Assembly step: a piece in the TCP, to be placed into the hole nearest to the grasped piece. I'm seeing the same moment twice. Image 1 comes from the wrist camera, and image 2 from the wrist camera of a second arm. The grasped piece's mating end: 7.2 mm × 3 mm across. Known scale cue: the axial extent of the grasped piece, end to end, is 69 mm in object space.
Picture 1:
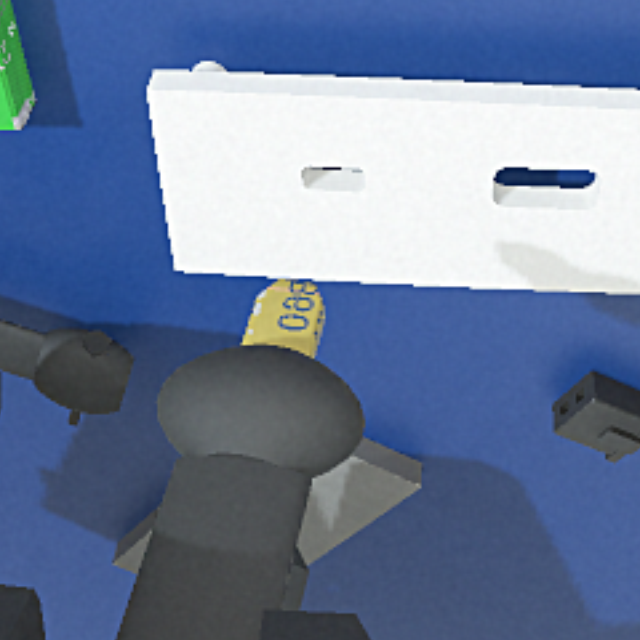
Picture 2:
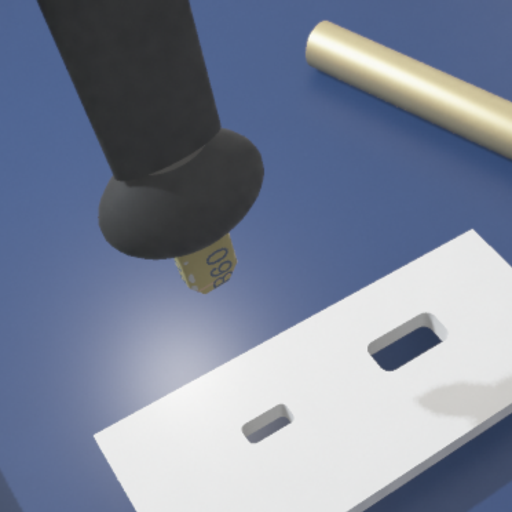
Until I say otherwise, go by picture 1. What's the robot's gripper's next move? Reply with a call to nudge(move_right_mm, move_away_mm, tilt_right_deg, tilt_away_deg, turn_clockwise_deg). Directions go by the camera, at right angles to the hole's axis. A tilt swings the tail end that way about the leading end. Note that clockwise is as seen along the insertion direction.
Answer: nudge(2.2, 8.0, 5, 0, 1)
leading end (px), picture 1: (297,286)
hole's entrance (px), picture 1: (333,179)
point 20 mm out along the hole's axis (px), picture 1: (316,291)
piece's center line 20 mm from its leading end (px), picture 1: (253,435)
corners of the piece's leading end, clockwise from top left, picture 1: (277,278), (315,282), (316,293), (279,289)
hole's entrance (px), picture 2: (267,423)
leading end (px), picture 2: (214,283)
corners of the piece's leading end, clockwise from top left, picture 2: (197,287), (223,271), (230,279), (204,295)
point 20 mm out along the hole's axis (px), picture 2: (257,353)
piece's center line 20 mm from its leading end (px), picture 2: (178,178)
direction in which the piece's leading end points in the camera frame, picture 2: [0.04, 0.53, 0.85]
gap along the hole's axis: 27.2 mm
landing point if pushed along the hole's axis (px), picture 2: (235,388)
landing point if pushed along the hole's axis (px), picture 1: (323,128)
